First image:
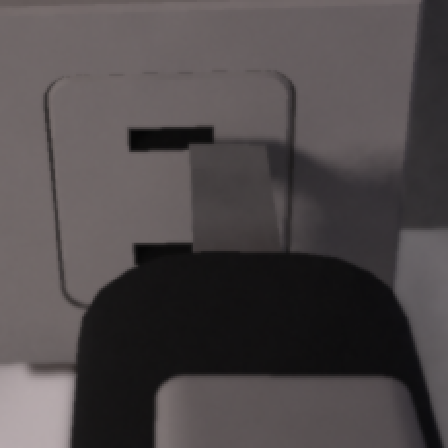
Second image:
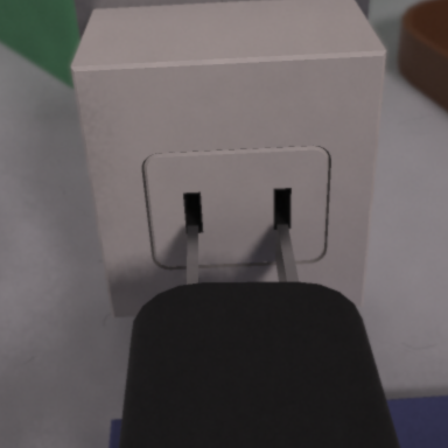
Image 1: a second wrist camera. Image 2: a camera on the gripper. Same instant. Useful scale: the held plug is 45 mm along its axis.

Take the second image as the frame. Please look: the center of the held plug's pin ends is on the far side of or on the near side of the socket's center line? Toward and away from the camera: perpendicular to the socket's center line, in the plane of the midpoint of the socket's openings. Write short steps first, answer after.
The second image: tip at [237, 240], socket at [237, 211]
The first image: tip at [223, 208], socket at [172, 197]
Let g be the gap along the axis, d the offset away from the second image's camera, and s the offset to the right in the second image
s ≈ -0.4 mm
In the second image it looks 4.2 mm out along the axis: 0.61 g + 0.79 d = 4.2
In the first image it looks 4.3 mm across the axis (right is positive): 1.0 d - 0.04 s = 4.3
Solving: g = 1.3 mm, d = 4.3 mm
=> far side

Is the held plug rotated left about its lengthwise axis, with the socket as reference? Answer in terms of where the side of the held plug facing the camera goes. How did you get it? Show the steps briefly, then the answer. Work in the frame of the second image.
Across its tip, its midline runs from [187, 241] to [286, 240]
Matched to the socket, that would run from [188, 242] to [286, 238]
So it's rolled about 3° right
=> no

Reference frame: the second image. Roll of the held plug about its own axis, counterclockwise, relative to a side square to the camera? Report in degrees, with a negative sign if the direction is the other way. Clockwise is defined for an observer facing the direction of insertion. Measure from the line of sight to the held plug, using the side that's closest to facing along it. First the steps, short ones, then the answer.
Across its tip, its midline runs from [187, 241] to [286, 240]
Square to the camera, that would run from [188, 244] to [286, 236]
So it's rolled about 5° clockwise
=> -5
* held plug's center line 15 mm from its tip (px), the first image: [234, 340]
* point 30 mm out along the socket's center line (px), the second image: [253, 392]
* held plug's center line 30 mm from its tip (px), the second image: [253, 430]
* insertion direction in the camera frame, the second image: [-0.01, -0.48, 0.88]
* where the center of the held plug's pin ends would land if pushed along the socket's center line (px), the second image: [236, 235]
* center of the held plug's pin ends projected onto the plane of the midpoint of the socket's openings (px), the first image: [222, 199]
